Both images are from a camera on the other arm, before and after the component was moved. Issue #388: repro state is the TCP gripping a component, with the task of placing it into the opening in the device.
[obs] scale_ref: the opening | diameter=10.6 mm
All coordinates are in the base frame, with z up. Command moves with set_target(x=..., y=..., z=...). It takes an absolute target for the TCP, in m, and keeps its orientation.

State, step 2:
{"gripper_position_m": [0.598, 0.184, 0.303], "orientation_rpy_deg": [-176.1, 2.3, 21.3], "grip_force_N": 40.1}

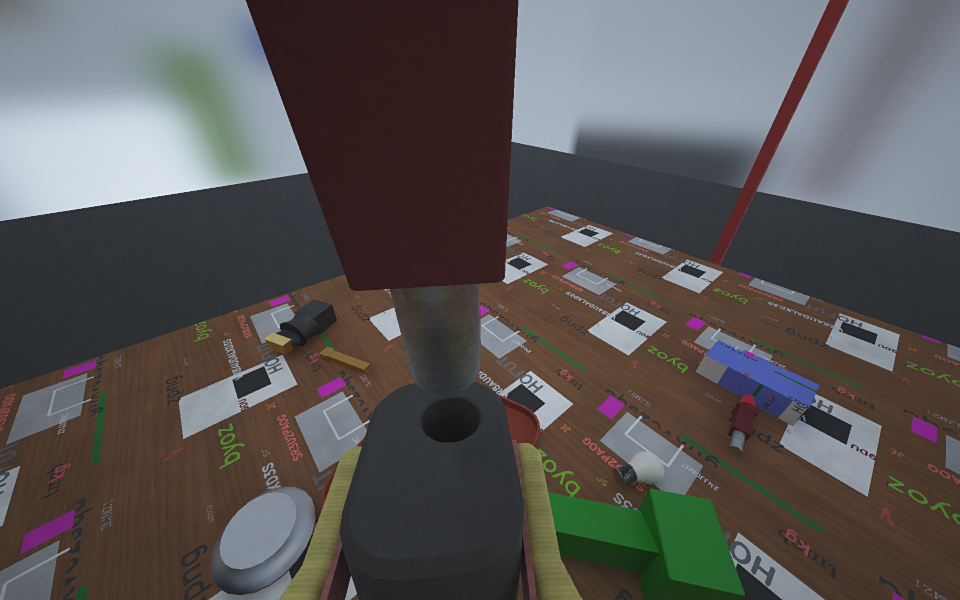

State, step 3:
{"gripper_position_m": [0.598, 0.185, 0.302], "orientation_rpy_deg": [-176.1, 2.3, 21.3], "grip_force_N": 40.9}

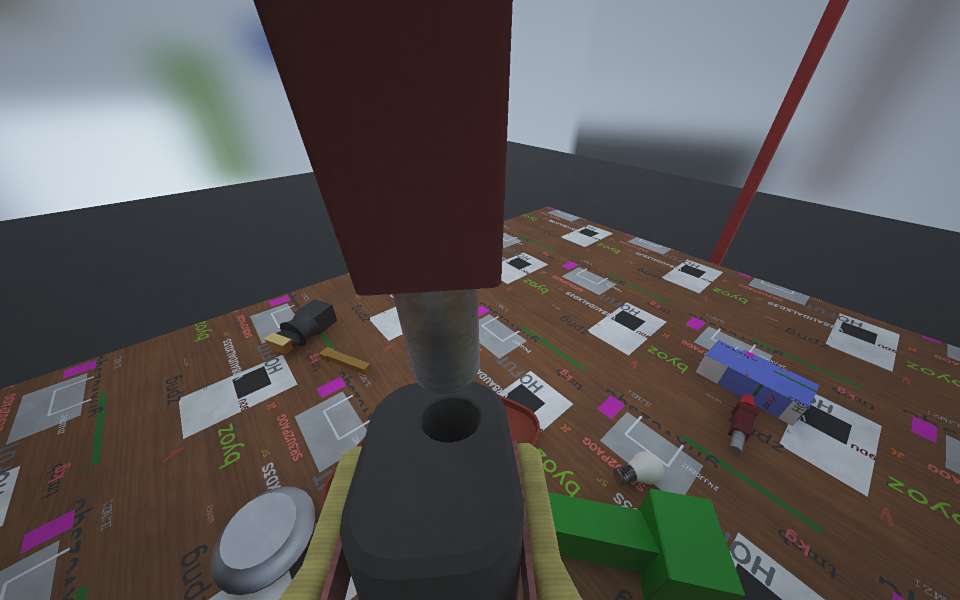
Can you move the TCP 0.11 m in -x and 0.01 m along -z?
set_target(x=0.488, y=0.185, z=0.292)
